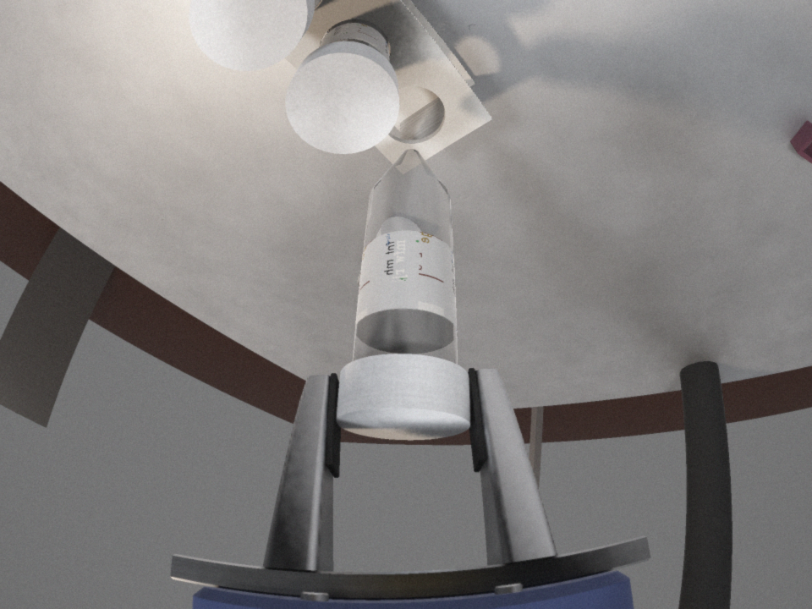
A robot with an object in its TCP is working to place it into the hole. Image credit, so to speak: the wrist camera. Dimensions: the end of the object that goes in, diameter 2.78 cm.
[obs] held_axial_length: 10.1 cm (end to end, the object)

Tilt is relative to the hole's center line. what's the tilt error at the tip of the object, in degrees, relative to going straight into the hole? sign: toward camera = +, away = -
+8°
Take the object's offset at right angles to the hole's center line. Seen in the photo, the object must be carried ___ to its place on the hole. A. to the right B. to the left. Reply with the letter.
A
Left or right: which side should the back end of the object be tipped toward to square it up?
Right
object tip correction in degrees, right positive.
-4
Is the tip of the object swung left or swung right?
It's swung right.
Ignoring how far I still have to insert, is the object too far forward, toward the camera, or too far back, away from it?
It's too far back.
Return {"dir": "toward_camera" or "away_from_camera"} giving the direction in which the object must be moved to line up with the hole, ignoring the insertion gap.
{"dir": "toward_camera"}
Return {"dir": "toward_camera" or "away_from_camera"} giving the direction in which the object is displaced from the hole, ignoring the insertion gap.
{"dir": "away_from_camera"}
